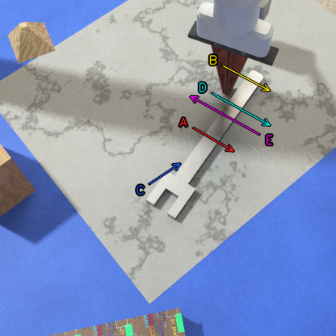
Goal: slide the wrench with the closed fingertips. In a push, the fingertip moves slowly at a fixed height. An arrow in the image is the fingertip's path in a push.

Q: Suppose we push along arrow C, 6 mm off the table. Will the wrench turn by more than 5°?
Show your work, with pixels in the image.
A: The push goes from (149, 184) to (179, 163).
In the image, it goes mostly right.
The center of mass is at (207, 144).
The push's line passes through the center of mass.
Pushing right, through the center of mass, slides it with almost no turn.
Answer: No
